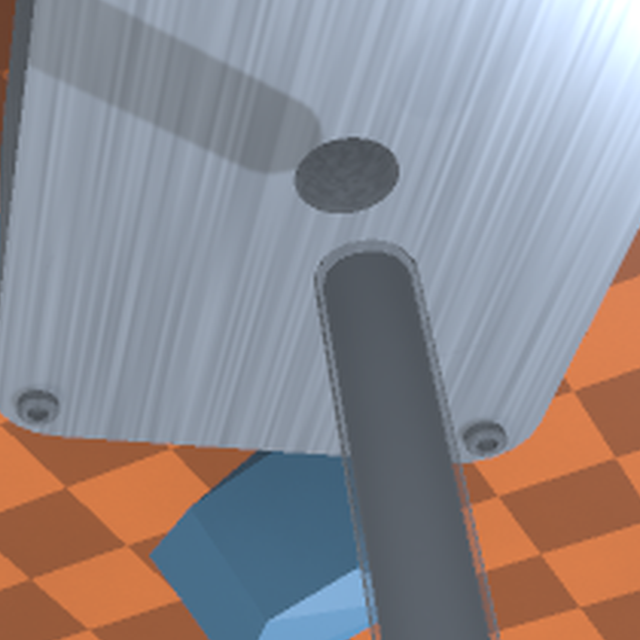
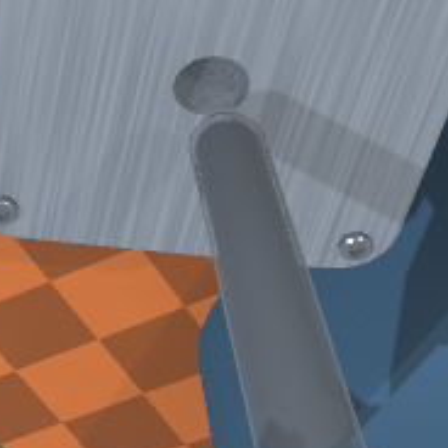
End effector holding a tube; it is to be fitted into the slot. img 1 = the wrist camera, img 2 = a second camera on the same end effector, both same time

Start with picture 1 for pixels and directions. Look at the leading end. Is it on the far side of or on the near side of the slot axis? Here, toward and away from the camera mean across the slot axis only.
far side
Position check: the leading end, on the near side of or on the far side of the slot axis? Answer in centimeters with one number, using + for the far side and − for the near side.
+0.08
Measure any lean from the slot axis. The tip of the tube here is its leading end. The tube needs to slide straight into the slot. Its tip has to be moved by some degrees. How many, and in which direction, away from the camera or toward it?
7 degrees, away from the camera.
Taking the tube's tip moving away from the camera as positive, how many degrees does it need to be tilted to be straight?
7°
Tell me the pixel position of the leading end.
(364, 267)
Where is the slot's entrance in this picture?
(346, 176)
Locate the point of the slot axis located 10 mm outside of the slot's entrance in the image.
(363, 252)
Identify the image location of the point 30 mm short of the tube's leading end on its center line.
(425, 586)
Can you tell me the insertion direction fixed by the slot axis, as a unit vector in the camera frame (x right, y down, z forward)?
[0.01, -0.65, 0.76]
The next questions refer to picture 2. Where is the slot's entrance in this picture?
(211, 86)
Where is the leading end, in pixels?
(225, 140)
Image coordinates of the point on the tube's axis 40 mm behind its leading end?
(295, 397)
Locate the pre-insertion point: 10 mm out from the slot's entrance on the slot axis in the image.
(223, 138)
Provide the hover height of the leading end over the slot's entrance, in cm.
1.12 cm
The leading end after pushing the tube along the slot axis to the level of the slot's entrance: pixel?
(211, 81)
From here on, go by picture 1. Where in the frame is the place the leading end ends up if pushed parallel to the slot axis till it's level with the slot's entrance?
(345, 182)
